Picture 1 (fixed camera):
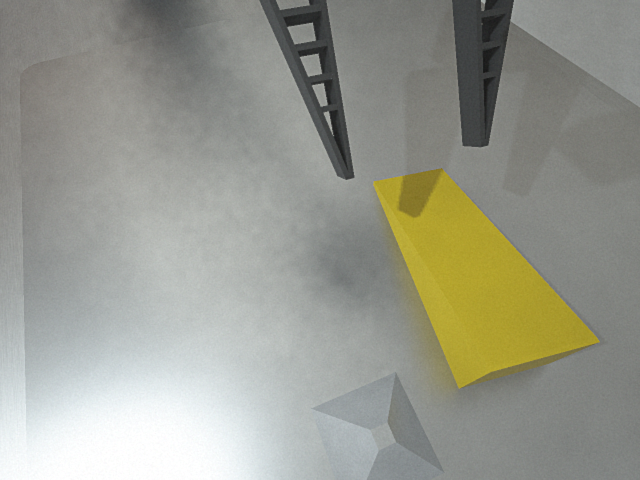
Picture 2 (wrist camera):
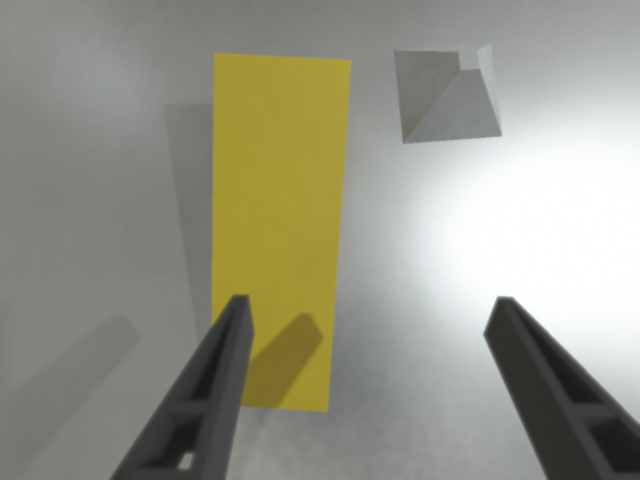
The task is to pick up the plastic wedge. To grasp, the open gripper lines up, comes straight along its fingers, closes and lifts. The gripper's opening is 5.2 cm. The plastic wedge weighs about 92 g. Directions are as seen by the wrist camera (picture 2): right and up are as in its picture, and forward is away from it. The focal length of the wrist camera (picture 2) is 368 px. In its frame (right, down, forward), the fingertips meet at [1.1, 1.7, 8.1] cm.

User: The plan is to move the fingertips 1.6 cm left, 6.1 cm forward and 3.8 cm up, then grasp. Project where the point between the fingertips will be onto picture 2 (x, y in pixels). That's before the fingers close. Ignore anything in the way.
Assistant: [306, 183]

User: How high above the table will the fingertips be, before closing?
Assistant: 0.8 cm

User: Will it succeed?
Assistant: No.

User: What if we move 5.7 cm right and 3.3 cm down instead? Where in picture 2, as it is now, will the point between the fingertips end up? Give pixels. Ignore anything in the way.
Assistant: [631, 463]

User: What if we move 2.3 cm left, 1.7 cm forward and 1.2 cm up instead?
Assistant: [274, 257]

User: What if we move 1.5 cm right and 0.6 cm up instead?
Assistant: [438, 286]
